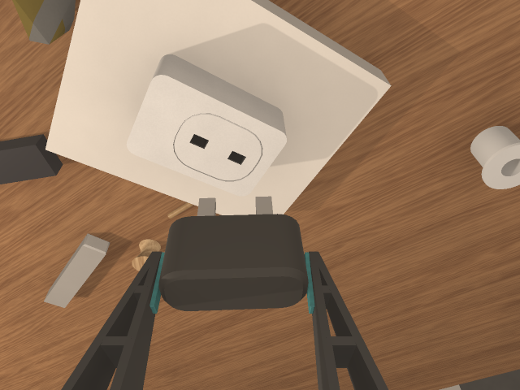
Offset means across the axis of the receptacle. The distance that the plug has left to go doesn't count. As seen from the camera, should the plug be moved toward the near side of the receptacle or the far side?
far

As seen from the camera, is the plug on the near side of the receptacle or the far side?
near

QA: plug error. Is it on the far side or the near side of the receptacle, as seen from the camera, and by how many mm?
Near side, 15 mm

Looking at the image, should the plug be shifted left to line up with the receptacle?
Yes

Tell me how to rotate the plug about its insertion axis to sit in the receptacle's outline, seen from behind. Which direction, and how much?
Clockwise, 30 degrees
